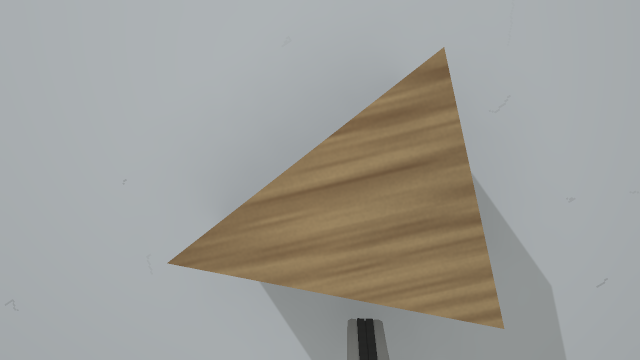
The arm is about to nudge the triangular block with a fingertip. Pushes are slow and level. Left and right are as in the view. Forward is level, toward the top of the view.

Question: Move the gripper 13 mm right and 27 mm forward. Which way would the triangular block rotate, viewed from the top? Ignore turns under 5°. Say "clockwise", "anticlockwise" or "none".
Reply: anticlockwise

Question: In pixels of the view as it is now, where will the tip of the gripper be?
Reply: (410, 235)

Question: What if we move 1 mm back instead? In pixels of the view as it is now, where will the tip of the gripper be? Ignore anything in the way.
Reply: (364, 329)
